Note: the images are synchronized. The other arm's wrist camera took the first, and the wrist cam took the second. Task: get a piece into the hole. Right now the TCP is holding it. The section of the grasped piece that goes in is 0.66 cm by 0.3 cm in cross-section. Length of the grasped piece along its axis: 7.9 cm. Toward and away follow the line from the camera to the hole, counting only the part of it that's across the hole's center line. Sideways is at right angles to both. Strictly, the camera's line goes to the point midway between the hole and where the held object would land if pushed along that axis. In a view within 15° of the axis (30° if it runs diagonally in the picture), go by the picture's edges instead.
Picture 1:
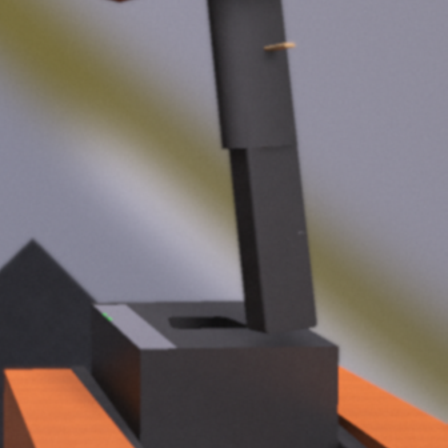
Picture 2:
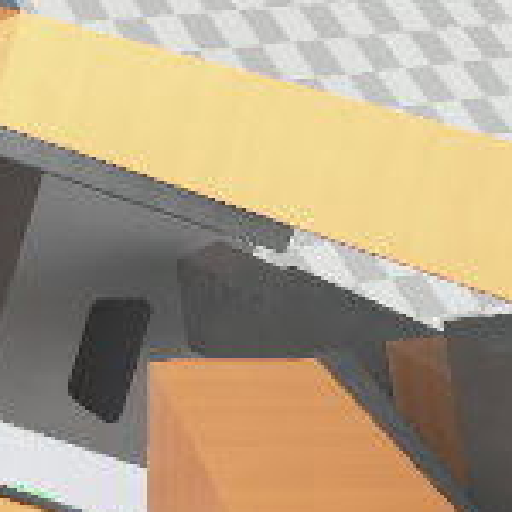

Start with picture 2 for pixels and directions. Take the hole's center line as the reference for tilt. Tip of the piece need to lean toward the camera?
Yes

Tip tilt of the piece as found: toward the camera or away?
As found, the tip is tilted 10° away from the camera.

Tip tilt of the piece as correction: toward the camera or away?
As correction, the tip should be tilted 10° toward the camera.

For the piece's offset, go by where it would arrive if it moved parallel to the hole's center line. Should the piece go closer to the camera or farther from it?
Closer

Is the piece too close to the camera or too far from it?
Too far

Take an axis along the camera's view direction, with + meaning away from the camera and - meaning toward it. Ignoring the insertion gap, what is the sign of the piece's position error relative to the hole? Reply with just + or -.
+

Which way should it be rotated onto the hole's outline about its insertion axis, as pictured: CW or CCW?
CW

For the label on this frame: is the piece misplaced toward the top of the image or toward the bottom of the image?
Top
